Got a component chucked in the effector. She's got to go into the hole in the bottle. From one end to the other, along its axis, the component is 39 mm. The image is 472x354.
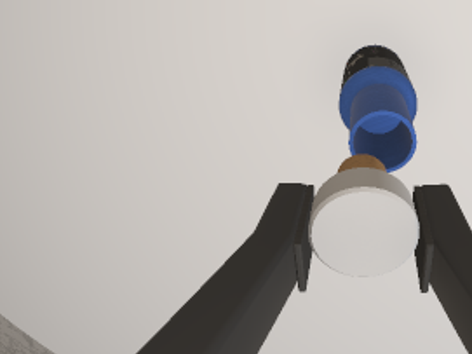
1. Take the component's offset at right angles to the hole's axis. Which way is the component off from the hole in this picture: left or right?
left
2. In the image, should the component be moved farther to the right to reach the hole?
Yes
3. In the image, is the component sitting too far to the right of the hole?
No
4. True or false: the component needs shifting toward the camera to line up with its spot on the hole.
True
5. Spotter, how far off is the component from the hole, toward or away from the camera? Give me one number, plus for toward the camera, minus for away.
-7.3 mm
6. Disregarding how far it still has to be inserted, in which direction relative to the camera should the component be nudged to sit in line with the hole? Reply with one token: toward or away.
toward
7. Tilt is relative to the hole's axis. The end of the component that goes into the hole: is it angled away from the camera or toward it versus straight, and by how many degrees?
Away from the camera, 2°
